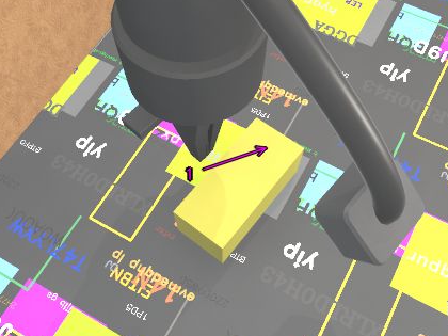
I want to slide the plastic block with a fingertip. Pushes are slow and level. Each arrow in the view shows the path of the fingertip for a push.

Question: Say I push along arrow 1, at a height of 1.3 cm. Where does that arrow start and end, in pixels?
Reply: From (203, 169) to (265, 148)

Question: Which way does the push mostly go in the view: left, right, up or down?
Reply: right

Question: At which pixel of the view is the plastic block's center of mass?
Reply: (239, 190)

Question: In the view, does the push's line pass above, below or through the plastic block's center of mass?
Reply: Above it

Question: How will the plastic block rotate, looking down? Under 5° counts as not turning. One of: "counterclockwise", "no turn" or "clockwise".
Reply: clockwise
